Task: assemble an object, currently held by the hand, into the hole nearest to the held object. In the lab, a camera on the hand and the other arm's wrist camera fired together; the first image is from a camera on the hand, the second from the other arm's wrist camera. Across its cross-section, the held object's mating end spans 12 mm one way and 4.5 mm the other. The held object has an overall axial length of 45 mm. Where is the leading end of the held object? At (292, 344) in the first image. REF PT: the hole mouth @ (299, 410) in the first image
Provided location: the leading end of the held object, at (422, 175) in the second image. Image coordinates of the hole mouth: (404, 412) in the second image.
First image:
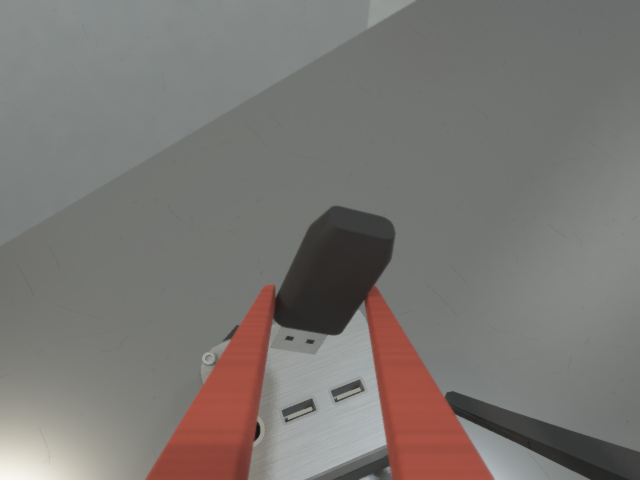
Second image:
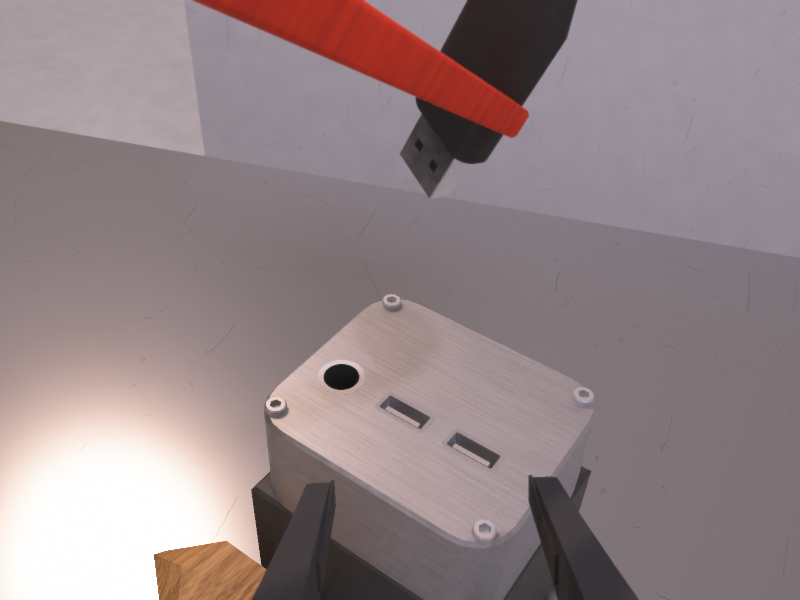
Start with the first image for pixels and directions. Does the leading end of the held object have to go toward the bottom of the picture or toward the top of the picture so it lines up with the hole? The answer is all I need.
Down
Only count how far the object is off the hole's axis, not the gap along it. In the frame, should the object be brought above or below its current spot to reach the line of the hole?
Below
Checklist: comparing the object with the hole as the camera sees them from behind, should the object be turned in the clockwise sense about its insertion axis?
No
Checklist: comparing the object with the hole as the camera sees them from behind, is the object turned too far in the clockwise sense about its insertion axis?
Yes
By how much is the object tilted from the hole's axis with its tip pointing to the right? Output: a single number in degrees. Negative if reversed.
-19
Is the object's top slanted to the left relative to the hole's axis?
No
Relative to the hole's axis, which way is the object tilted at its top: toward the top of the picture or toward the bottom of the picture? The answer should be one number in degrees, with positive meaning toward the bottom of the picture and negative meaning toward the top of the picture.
-13
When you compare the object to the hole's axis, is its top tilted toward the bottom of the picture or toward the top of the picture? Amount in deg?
Up, 13 degrees
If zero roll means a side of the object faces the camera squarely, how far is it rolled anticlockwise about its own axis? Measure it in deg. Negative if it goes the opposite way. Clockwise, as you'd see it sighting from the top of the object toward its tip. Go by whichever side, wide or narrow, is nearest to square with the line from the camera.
25
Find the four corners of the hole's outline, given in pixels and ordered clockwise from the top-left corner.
(281, 410), (312, 398), (316, 410), (285, 422)
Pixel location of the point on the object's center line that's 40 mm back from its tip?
(352, 240)
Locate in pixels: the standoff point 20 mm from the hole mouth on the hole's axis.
(297, 396)
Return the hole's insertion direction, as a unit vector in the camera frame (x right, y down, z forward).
[-0.02, 0.52, 0.85]
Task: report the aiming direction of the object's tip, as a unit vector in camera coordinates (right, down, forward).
[-0.34, 0.66, 0.67]
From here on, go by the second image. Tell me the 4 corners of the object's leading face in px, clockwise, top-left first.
(398, 153), (416, 151), (447, 197), (429, 200)
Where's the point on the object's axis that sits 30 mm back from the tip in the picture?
(497, 49)
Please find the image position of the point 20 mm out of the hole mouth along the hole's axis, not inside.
(408, 353)
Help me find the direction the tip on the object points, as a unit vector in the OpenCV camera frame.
[-0.39, 0.58, 0.71]
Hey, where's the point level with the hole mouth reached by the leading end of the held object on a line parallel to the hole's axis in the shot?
(407, 409)
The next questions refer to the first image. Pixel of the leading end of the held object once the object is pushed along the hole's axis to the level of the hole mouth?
(298, 407)
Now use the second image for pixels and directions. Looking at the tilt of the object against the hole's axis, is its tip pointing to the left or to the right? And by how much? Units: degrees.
Left, 21 degrees
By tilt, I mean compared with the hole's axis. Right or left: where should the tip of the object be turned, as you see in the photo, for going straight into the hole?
right
